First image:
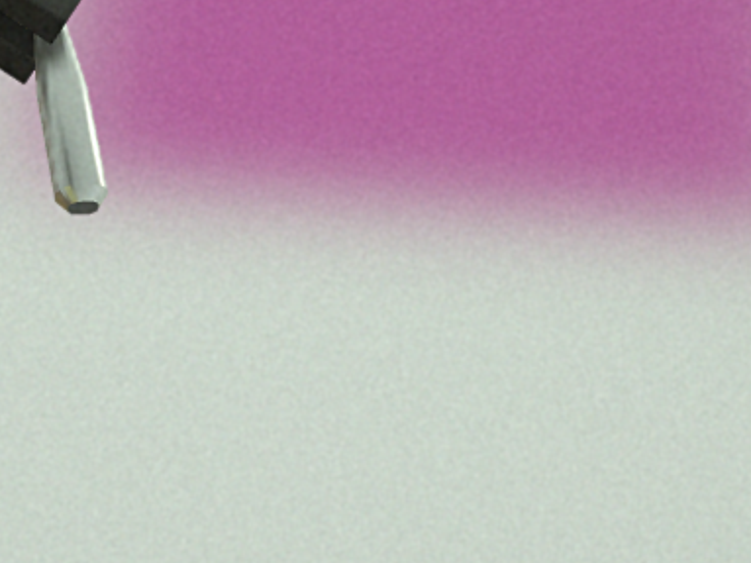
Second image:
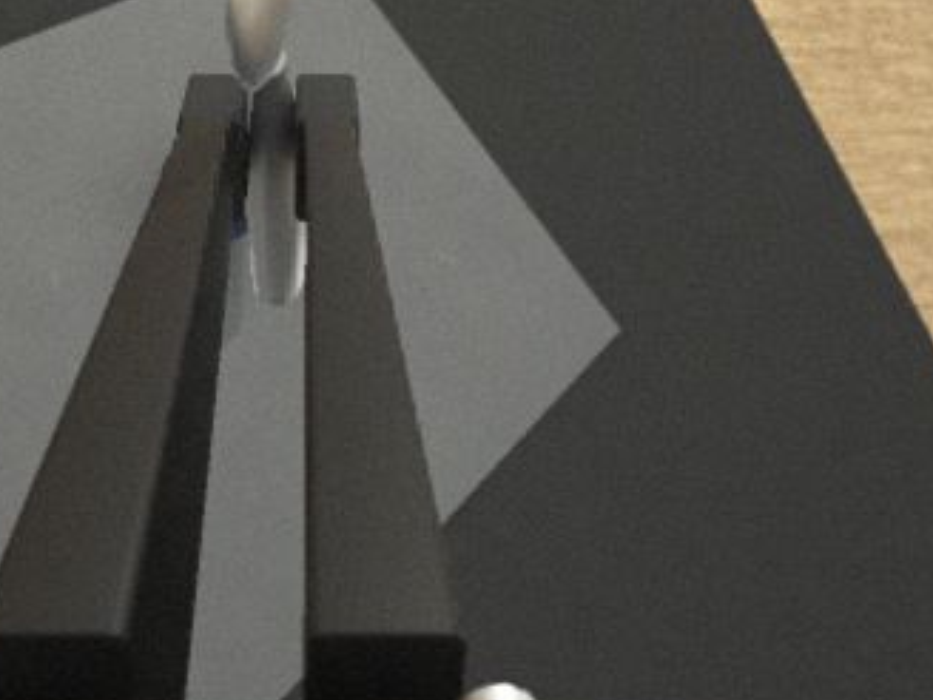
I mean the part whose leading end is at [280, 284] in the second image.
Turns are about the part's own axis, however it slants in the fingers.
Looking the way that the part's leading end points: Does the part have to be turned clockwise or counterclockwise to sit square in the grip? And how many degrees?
counterclockwise, 17 degrees
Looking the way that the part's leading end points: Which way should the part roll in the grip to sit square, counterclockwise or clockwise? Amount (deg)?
counterclockwise, 17 degrees
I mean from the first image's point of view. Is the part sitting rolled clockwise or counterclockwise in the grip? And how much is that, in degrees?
counterclockwise, 17 degrees
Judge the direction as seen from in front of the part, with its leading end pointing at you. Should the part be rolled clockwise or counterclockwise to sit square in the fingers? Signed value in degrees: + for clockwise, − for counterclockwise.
+17
